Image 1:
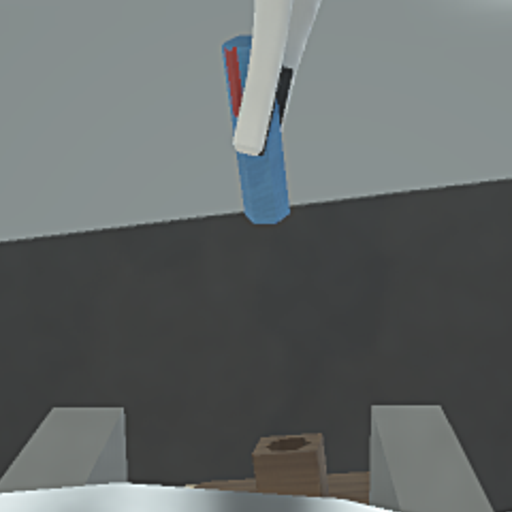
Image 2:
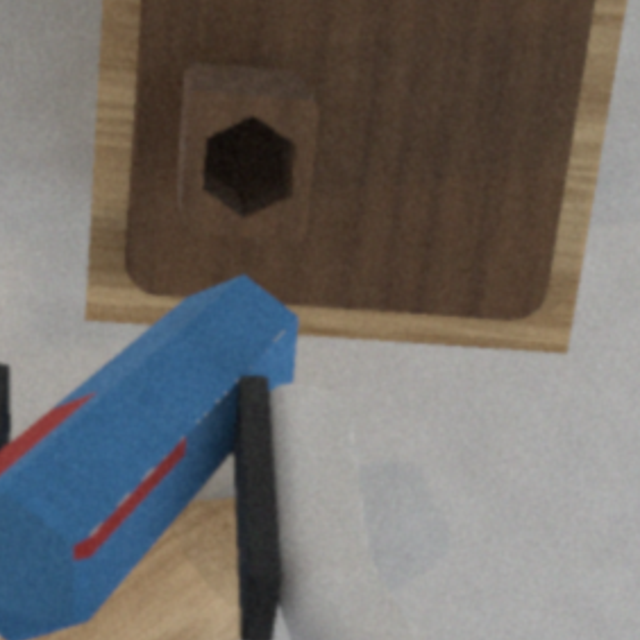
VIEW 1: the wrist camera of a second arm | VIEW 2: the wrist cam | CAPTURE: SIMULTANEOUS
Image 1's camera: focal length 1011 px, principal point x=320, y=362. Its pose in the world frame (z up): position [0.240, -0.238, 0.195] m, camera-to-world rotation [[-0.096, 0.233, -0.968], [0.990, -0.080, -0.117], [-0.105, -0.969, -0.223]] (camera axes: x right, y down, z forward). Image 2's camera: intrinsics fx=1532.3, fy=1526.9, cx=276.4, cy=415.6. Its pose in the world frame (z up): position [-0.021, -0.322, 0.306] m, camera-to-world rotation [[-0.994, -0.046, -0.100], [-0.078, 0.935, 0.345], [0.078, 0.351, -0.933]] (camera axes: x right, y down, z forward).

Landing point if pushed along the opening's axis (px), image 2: x=213, y=184
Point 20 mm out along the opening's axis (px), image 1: x=280, y=377
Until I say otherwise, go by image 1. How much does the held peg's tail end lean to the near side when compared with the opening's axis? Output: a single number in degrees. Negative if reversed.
22
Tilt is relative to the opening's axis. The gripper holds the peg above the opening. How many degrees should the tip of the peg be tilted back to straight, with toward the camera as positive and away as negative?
+22°
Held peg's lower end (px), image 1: x=267, y=216
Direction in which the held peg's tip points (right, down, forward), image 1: [0.08, 0.82, 0.57]
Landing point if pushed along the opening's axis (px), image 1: x=294, y=448
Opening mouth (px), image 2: x=248, y=167
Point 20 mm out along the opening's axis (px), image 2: x=259, y=201
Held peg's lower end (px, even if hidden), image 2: x=242, y=336
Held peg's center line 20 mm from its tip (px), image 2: x=162, y=414
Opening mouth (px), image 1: x=287, y=444
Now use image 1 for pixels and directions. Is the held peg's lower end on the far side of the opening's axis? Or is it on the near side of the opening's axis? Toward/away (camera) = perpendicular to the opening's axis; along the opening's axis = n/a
Near side
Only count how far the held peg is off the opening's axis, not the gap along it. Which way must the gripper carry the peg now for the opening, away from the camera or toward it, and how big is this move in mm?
Away from the camera, 5 mm.
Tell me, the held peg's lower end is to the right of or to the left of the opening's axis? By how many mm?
2 mm right
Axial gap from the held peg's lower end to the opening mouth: 66 mm
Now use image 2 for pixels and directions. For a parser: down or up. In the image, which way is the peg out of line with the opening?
down
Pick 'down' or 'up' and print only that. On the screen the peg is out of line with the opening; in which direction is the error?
down
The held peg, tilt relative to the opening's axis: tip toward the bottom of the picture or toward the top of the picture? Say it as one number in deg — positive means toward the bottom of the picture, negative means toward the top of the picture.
-1
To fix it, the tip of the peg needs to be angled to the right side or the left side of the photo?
It needs to be angled to the left side.
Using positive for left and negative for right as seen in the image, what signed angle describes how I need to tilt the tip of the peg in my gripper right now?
22°
